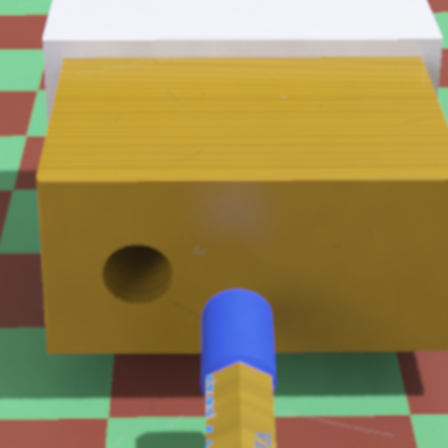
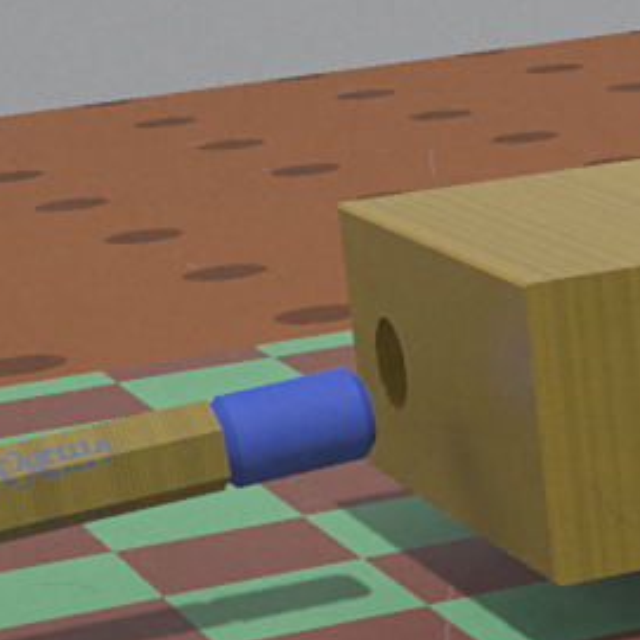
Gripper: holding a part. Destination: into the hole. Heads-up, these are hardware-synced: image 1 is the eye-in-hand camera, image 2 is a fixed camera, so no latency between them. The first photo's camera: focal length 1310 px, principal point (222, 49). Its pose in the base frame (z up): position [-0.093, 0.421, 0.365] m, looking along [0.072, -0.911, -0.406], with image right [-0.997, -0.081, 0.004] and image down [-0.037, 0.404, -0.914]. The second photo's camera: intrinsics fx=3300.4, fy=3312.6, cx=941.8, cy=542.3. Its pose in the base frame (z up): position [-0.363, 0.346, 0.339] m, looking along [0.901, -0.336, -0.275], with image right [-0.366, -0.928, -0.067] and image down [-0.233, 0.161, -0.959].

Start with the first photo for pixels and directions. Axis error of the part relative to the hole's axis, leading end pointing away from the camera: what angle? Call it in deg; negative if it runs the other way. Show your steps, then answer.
Leading end at (236, 312)
10 mm back along its center line: (238, 370)
If it were straight, that would be at (239, 366)
The difference has a component of 4.3 px away from the camera
At about 7.49 px/mm, that's 4.3 / 7.49 = 0.6 mm
Its back end leans asin(0.6 / 10) = 3° that way, so its leading end points toward the camera
So: -3
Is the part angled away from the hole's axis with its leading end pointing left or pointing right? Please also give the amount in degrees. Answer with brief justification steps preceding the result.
Leading end at (236, 312)
10 mm back along its center line: (238, 370)
If it were straight, that would be at (239, 366)
The difference has a component of 1.0 px left
At about 9.17 px/mm, that's 1.0 / 9.17 = 0.1 mm
Its back end leans asin(0.1 / 10) = 1° that way, so its leading end points right
So: Right, 1°
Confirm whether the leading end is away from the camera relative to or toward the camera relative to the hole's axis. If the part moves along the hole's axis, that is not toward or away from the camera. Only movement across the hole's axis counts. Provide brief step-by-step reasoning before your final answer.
The first photo: leading end at (236, 312), hole at (137, 274)
The second photo: leading end at (364, 410), hole at (391, 364)
Let g be the gap along the axis, d the offset away from the first photo's camera, and s the offset to the right in the first photo
s ≈ 11.7 mm
In the first photo it looks 3.6 mm out along the axis: 0.56 g + 0.83 d - 0.05 s = 3.6
In the second photo it looks 2.9 mm out along the axis: 0.96 g + 0.07 d - 0.27 s = 2.9
Solving: g = 6.3 mm, d = 0.8 mm
So: Away
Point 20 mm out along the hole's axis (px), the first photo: (130, 381)
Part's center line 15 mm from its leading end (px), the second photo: (194, 449)
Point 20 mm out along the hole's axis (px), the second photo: (172, 401)
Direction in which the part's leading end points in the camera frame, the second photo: [0.89, -0.24, 0.40]
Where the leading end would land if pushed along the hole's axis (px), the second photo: (434, 398)
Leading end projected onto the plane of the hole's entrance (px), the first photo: (235, 281)
